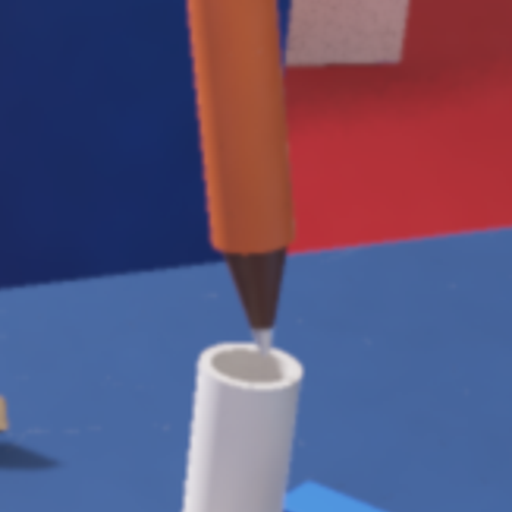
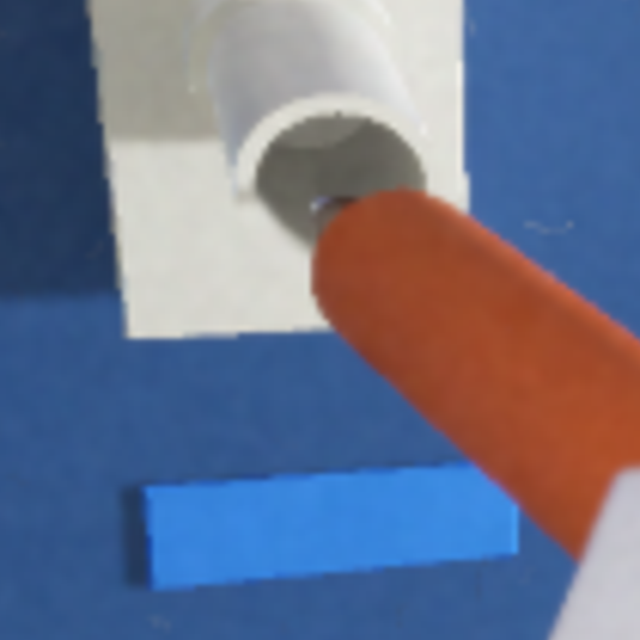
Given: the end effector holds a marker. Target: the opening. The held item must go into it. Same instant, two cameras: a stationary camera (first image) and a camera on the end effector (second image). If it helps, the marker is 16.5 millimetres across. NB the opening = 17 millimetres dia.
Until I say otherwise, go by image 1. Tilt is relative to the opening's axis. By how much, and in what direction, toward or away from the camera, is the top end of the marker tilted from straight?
2° away from the camera
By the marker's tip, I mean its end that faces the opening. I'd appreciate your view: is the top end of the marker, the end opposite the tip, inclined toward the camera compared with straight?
No
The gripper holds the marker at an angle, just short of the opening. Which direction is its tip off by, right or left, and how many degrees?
Right, 12 degrees
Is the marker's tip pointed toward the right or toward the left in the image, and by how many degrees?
Toward the right, 12°
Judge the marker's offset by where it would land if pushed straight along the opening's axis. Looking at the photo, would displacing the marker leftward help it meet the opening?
Yes
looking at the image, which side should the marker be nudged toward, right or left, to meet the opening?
left
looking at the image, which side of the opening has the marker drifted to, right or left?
right
